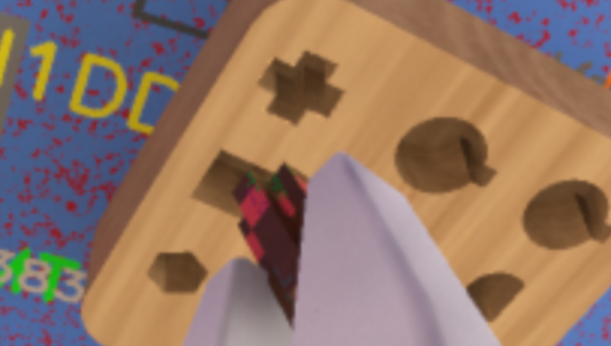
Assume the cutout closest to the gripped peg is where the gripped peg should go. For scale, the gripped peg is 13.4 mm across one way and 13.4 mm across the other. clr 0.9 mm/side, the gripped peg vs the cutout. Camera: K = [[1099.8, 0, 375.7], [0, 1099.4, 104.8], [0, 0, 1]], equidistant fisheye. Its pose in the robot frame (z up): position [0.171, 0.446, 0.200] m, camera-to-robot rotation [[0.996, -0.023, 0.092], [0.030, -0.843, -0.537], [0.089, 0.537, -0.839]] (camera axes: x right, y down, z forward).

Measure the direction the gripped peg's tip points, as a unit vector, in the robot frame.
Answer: [-0.23, -0.24, -0.94]
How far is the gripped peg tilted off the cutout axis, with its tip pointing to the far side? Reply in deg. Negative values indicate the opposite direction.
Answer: 14
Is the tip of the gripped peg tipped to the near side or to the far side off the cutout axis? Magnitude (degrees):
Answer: far side, 14°
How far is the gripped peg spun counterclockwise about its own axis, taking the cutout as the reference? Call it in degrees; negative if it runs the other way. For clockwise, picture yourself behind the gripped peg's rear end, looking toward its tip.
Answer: -9
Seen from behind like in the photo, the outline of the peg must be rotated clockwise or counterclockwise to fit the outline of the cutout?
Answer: counterclockwise
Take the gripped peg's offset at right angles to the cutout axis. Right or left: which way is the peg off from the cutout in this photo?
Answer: It's off to the left.
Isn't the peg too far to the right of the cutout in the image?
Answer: No
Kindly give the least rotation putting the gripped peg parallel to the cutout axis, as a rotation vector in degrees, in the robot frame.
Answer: [14, -13, 0]
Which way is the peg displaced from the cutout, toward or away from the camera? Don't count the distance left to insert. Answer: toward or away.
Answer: away
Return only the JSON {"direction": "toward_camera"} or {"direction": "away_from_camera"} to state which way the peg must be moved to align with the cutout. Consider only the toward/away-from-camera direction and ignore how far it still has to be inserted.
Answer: {"direction": "toward_camera"}
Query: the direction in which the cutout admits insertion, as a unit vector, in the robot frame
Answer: [0.00, 0.00, -1.00]
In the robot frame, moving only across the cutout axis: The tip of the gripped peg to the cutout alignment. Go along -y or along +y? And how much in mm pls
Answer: +y, 4.8 mm
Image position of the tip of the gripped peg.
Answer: [271, 200]
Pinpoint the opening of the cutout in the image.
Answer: [300, 88]
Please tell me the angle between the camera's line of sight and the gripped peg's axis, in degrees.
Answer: 27°
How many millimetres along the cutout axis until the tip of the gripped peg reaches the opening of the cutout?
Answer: 27.6 mm
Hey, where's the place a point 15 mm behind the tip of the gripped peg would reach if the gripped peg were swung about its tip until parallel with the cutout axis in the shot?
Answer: [273, 258]
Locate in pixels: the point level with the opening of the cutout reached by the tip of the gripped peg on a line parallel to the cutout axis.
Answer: [270, 111]
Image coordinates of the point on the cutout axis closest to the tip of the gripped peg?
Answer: [306, 176]
